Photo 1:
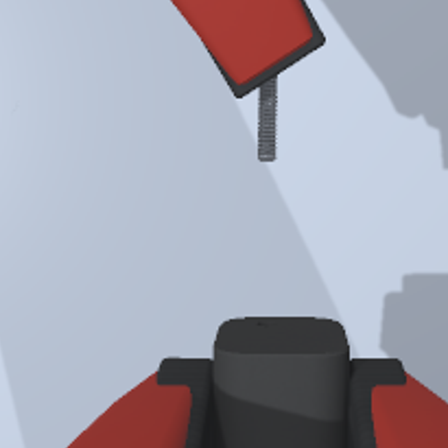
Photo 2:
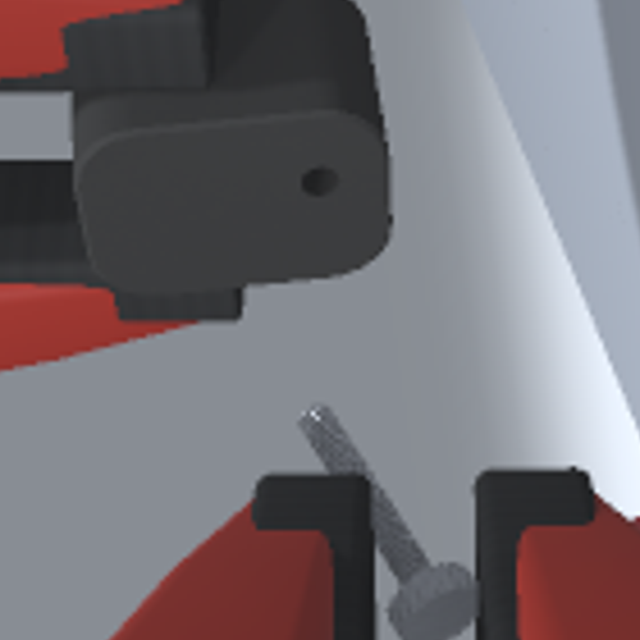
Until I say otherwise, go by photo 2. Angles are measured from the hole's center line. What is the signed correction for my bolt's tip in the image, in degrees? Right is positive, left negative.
21°
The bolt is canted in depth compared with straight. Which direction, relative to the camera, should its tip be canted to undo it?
Away from the camera
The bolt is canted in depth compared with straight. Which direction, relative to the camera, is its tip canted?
Toward the camera
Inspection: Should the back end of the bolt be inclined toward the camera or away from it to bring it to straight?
The back end should be inclined 2° toward the camera.
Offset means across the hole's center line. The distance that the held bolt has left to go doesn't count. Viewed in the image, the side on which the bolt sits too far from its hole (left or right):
Left
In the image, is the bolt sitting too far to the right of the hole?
No
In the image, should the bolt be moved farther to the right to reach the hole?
Yes
